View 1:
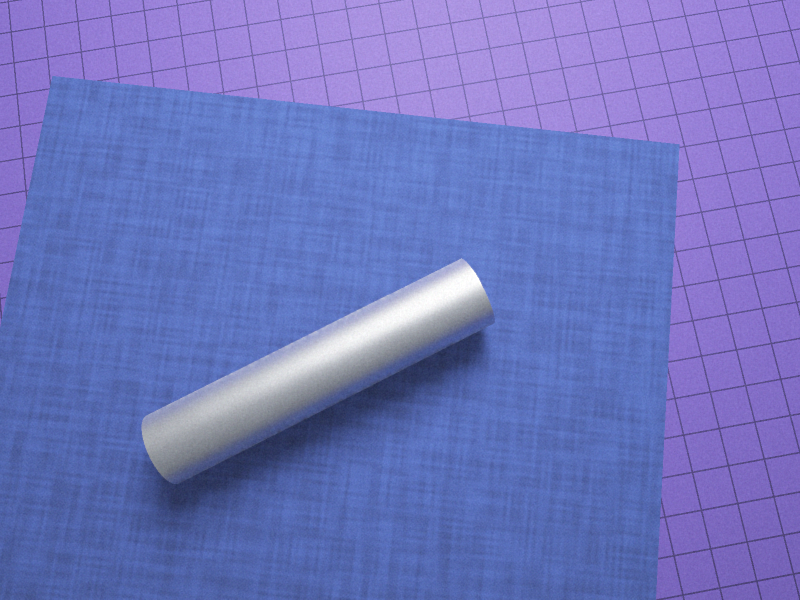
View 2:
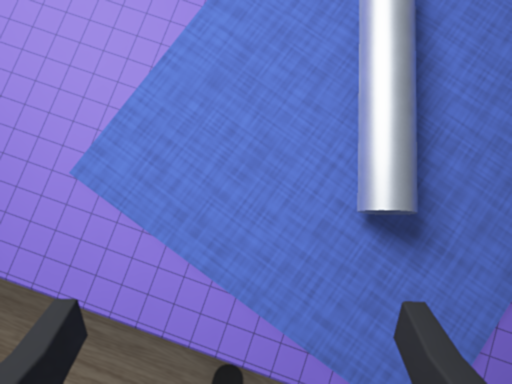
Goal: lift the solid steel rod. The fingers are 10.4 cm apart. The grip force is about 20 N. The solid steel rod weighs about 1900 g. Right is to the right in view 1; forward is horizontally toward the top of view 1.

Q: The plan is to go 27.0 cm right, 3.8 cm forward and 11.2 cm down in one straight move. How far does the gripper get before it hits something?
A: All the way
